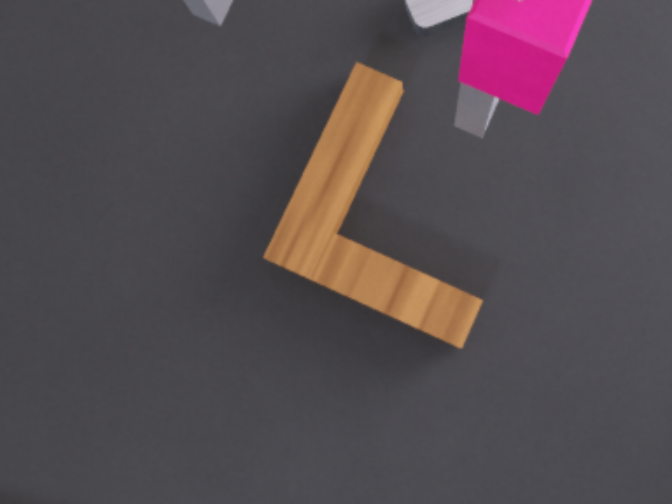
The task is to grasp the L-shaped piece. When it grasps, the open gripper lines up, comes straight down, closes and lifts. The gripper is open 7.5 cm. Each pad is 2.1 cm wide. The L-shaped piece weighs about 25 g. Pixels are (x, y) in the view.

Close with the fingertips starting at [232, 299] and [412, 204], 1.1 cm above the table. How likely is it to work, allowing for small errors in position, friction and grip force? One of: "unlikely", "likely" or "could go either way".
likely
